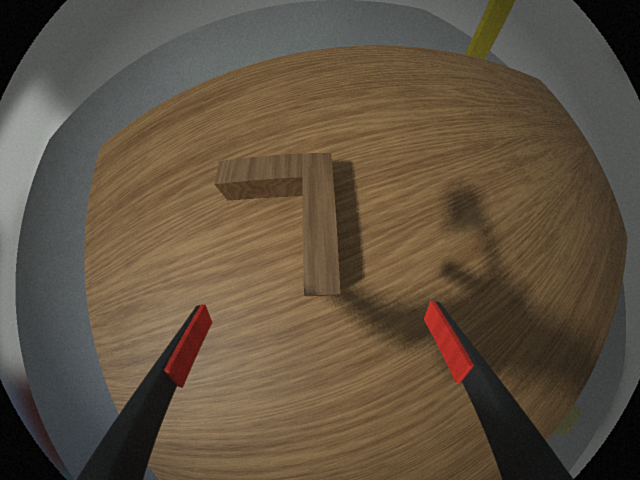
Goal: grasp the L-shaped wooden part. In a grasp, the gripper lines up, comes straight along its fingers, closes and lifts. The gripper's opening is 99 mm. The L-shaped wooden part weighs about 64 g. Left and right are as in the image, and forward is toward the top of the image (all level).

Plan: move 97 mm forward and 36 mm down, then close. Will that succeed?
No

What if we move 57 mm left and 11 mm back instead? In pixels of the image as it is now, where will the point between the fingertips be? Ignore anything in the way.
[195, 332]

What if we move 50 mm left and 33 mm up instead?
[162, 312]

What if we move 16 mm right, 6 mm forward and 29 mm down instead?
[347, 303]

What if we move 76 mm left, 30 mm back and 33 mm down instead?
[197, 350]

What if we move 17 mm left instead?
[278, 317]

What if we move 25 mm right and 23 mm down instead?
[365, 313]

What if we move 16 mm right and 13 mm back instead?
[356, 347]

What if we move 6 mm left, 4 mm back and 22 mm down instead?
[307, 322]
